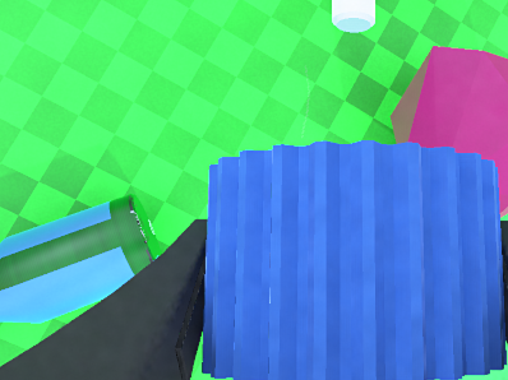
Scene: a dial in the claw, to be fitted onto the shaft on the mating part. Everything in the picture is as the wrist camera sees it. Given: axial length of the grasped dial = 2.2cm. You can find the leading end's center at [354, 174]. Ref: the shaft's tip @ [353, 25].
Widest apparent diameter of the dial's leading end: 265 px
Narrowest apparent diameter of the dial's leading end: 51 px
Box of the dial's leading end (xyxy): [220, 143, 485, 193]
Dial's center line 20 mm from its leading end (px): [355, 343]
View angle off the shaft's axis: 66 degrees
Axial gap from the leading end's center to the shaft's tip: 19.2 mm
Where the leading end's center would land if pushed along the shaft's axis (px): [354, 25]
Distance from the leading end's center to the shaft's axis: 0.1 mm
